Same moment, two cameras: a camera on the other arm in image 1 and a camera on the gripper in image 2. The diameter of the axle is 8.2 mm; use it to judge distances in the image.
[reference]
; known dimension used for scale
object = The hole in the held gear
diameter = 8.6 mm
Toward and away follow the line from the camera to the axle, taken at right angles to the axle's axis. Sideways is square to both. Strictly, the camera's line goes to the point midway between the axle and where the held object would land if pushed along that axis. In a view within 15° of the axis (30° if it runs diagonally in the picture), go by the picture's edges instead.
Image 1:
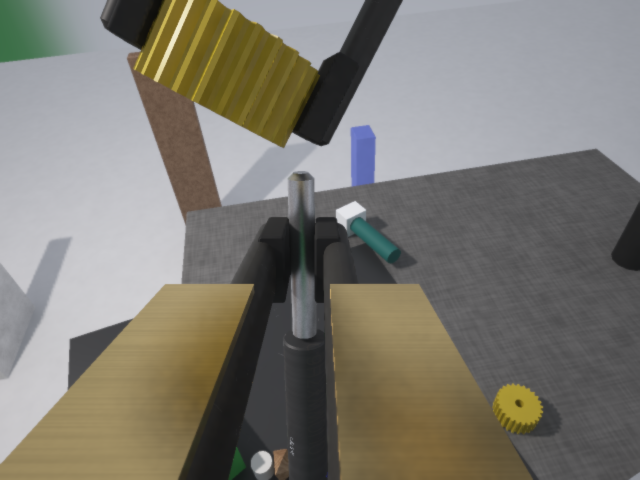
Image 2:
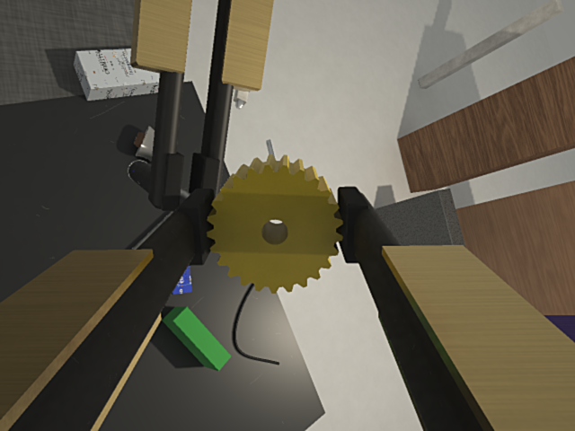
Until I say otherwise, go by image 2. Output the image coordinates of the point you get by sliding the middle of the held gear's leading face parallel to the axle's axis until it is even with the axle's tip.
(256, 204)

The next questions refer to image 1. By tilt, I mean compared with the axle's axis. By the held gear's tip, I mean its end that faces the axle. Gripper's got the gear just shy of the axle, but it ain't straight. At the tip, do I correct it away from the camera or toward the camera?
Away

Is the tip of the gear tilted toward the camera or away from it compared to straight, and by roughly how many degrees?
Toward the camera, 5°

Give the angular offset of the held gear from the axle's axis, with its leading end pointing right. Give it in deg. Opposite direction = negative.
-29

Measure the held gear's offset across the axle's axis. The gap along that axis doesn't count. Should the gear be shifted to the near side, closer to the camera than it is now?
No

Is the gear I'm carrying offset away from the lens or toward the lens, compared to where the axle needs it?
It's offset toward the lens.

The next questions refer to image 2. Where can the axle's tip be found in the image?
(200, 211)

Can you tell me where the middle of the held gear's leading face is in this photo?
(277, 212)

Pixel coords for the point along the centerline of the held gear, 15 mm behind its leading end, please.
(275, 225)

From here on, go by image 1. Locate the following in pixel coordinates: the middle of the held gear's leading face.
(213, 111)

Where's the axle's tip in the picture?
(300, 172)

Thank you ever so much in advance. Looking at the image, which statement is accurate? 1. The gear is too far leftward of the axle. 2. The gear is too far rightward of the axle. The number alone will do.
1

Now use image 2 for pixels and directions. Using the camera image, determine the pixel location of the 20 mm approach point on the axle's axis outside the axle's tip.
(217, 222)

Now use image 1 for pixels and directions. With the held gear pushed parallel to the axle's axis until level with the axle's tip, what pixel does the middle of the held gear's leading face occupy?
(218, 175)

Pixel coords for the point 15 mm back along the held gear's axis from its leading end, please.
(236, 60)
